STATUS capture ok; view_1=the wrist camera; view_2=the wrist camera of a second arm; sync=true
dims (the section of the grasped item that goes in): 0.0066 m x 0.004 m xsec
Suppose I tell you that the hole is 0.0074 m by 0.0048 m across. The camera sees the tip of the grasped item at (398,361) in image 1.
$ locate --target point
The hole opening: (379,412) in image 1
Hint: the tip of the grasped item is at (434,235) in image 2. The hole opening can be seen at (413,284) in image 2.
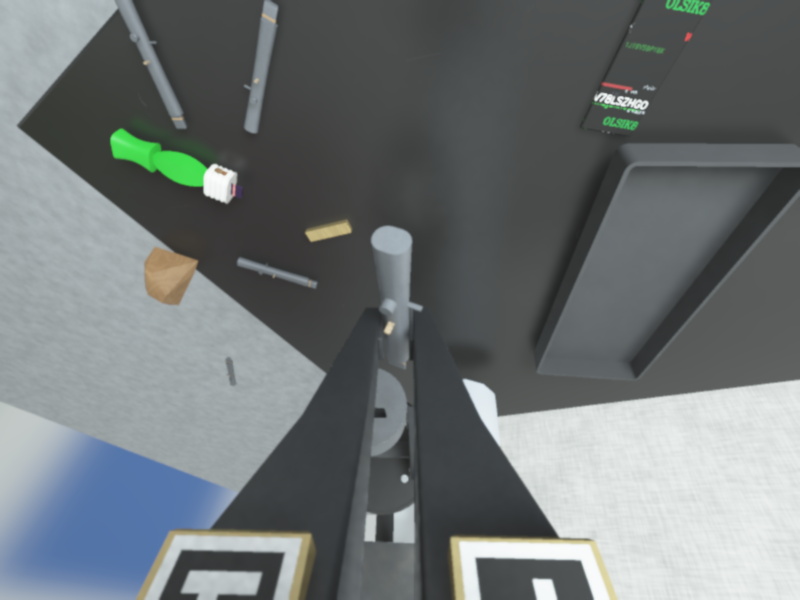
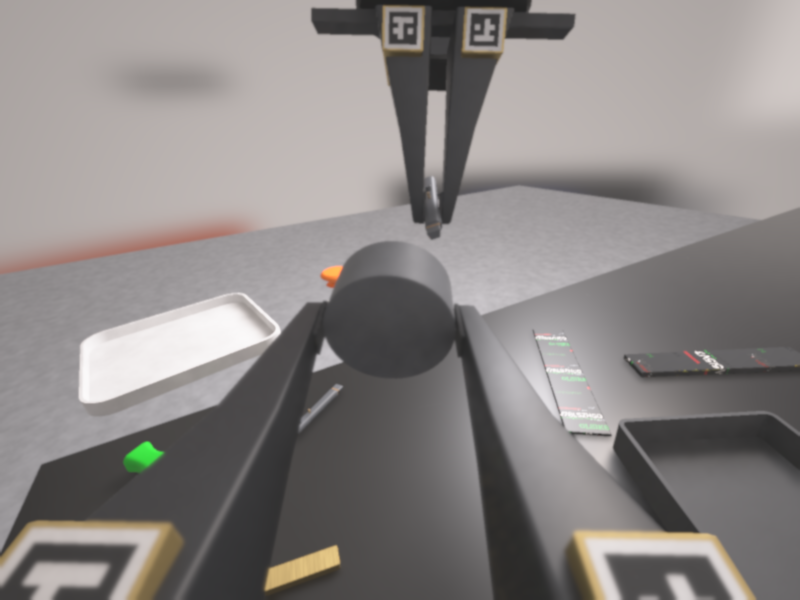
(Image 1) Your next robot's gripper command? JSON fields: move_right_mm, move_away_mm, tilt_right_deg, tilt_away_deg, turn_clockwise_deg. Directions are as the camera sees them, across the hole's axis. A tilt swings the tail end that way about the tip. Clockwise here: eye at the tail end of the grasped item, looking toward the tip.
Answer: {"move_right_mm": -8.7, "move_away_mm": -4.0, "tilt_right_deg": 2, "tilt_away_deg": 3, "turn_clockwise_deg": -21}

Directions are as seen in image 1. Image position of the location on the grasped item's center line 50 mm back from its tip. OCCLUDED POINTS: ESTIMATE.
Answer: (394,288)

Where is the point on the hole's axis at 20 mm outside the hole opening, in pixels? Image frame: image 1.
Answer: (377,399)

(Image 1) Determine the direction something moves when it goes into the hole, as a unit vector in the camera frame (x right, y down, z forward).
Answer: [-0.02, 0.54, 0.84]

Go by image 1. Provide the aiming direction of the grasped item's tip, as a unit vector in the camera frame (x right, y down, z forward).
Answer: [0.02, 0.50, 0.86]

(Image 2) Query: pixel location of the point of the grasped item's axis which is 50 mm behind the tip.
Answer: (430,193)

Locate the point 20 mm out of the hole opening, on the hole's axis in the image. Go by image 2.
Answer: (414,255)

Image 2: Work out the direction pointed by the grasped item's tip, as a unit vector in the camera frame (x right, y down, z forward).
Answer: [-0.03, 0.61, -0.79]

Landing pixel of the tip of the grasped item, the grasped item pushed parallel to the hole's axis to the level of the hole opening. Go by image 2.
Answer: (437,297)

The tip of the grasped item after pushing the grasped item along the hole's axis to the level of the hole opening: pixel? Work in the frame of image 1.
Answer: (397,403)
